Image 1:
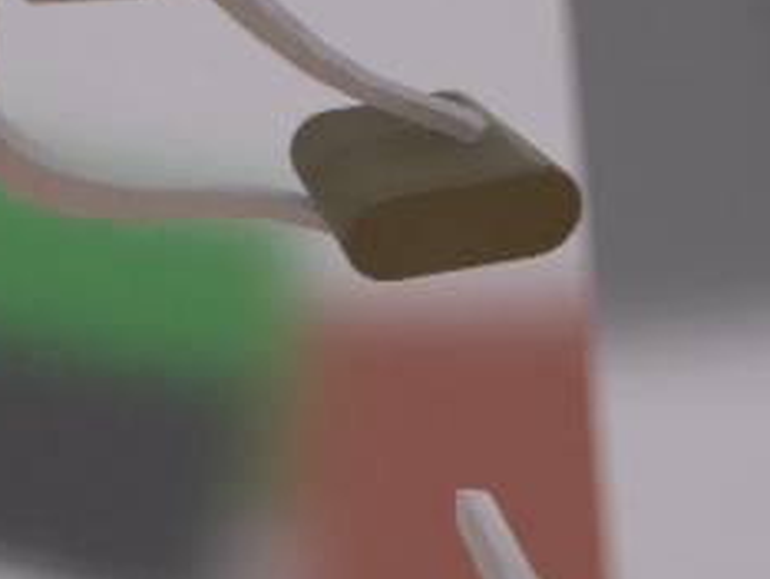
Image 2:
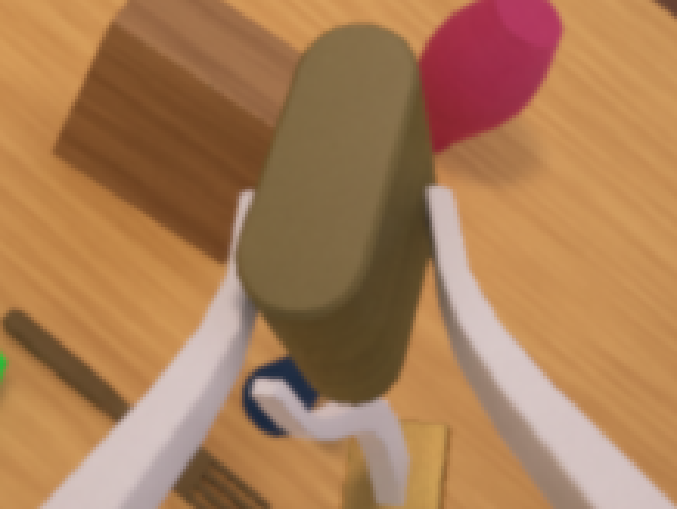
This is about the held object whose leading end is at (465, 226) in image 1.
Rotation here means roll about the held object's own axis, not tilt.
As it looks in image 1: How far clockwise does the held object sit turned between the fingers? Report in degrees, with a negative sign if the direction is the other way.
-17
